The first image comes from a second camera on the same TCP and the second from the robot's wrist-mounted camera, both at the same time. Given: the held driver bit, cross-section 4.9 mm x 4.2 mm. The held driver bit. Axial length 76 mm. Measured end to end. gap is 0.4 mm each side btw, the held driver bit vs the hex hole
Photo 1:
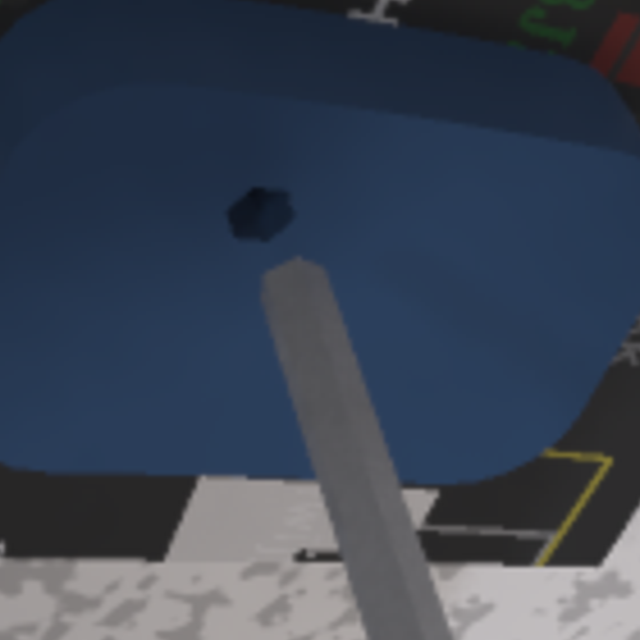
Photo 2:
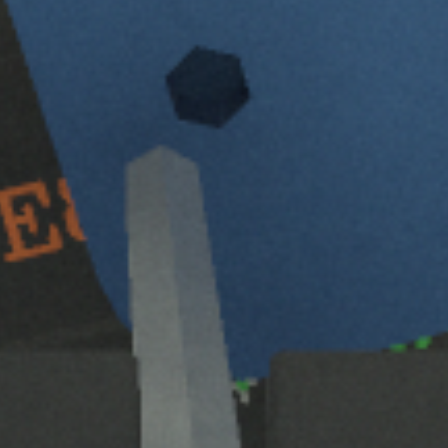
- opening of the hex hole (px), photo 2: (207, 87)
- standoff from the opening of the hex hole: 0.0121 m

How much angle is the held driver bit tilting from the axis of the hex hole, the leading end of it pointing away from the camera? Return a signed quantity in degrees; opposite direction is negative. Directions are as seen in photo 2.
0.8

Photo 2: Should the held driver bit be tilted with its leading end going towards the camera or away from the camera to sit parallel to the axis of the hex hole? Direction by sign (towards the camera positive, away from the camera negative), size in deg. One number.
0.8
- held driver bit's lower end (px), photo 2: (161, 183)

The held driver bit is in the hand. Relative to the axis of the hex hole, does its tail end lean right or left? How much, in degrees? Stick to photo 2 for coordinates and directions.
right, 2.5°

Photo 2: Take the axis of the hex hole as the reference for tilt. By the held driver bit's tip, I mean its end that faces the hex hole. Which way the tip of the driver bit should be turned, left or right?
It should be turned to the right.
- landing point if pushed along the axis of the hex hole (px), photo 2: (164, 127)
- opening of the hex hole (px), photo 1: (261, 214)
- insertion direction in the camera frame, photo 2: [-0.02, -0.34, 0.94]
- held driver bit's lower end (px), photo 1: (291, 280)
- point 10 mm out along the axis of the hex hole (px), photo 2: (208, 130)

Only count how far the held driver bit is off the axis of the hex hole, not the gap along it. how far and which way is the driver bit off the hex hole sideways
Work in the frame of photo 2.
2.7 mm left
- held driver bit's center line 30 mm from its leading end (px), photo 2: (179, 364)
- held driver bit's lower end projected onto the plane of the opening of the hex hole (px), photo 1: (253, 176)

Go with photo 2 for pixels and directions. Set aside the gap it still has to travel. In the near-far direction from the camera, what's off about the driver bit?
It's too far from the camera.

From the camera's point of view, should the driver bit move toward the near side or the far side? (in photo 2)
Toward the near side.
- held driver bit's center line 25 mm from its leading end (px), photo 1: (384, 563)

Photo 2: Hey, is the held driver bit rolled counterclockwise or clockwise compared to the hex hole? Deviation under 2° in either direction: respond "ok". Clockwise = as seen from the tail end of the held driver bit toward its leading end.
clockwise
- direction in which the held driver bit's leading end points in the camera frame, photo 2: [-0.06, -0.33, 0.94]
